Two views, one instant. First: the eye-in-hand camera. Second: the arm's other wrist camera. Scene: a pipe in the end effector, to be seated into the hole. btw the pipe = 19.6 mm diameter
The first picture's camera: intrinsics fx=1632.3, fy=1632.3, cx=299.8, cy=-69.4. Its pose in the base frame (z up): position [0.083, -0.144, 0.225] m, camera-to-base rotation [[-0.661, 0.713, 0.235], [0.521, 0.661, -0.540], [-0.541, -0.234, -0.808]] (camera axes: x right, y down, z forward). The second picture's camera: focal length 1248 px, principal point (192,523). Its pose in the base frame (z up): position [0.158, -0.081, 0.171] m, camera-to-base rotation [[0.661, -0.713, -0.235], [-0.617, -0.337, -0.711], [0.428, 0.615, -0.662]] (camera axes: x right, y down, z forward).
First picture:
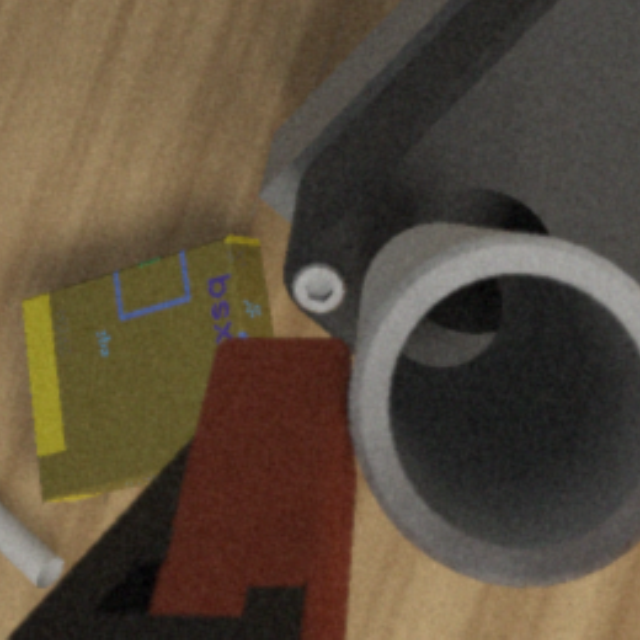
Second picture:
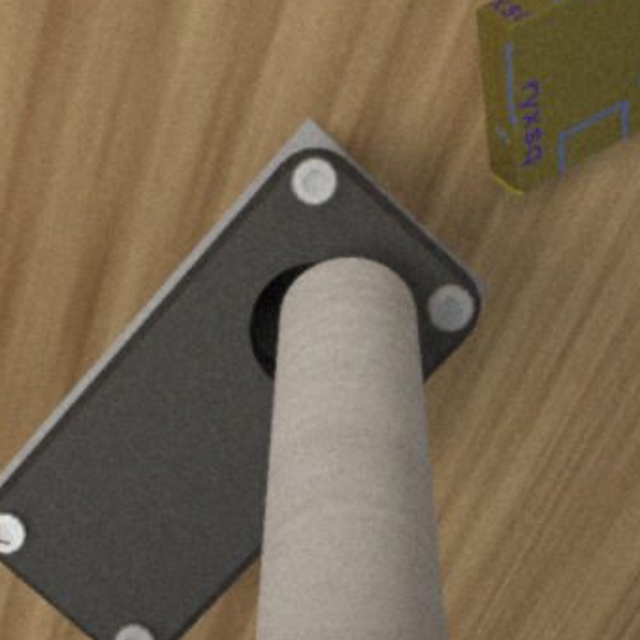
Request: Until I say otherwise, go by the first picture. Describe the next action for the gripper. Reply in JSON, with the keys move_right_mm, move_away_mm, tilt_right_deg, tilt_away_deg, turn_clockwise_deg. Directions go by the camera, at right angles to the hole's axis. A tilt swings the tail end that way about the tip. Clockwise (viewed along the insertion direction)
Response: {"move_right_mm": 4.6, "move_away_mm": -2.0, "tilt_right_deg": -3, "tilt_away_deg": 24, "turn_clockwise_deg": 0}
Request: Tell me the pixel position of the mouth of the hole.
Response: (475,262)
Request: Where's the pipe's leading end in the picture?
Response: (440,303)
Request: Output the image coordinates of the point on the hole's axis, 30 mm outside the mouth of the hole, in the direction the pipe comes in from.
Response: (483,385)
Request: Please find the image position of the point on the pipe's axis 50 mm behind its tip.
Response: (463,332)
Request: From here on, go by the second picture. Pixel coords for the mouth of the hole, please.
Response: (315,329)
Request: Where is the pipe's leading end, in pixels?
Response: (347,319)
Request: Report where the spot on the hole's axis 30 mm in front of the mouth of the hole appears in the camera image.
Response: (320,353)
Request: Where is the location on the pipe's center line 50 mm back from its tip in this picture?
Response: (349,538)
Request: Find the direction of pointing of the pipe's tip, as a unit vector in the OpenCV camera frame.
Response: [0.09, -0.63, 0.77]
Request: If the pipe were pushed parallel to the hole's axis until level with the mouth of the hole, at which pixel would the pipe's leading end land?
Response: (345,315)
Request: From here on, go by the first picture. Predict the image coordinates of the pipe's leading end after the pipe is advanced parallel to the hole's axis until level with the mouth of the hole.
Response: (440,277)
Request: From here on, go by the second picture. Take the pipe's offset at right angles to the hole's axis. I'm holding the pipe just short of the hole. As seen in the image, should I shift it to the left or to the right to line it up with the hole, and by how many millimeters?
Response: To the left, 4.4 mm
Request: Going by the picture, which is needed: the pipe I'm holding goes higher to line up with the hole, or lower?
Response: lower
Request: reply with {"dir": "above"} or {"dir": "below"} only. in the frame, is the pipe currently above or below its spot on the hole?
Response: {"dir": "above"}
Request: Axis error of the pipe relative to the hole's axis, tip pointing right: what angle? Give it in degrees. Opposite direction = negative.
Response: 1
